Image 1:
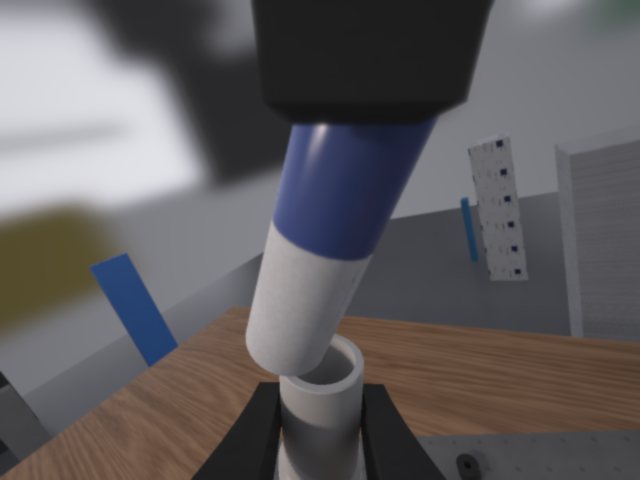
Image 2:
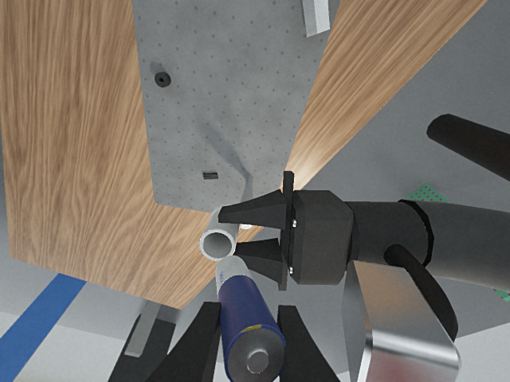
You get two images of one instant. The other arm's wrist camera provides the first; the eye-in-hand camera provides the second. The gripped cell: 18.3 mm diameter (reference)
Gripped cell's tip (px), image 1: [286, 338]
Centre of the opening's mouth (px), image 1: [321, 357]
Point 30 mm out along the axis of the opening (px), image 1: [322, 256]
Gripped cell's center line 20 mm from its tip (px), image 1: [310, 270]
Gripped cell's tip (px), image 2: [231, 270]
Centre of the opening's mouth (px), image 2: [217, 245]
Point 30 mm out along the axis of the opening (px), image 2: [205, 277]
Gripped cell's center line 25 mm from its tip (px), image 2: [237, 290]
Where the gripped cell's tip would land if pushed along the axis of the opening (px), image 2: [233, 256]
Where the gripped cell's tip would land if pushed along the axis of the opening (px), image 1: [288, 388]
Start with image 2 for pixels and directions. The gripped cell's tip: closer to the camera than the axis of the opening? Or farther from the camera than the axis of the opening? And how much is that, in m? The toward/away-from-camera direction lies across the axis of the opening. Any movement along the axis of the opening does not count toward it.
0.0050 m farther
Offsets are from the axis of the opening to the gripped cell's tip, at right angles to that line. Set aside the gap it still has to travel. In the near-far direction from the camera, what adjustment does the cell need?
Move it nearer the camera.
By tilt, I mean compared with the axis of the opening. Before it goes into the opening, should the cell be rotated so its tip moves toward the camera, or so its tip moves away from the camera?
It should be rotated so its tip moves toward the camera.
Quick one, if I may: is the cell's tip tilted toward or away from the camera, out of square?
Away
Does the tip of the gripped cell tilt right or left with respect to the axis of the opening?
Left
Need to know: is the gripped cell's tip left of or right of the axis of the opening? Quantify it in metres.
0.0122 m right
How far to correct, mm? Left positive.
12.2 mm
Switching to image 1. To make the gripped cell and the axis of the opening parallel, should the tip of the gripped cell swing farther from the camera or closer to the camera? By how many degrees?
15.4 degrees closer
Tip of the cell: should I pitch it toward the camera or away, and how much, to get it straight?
Toward, 15.4°
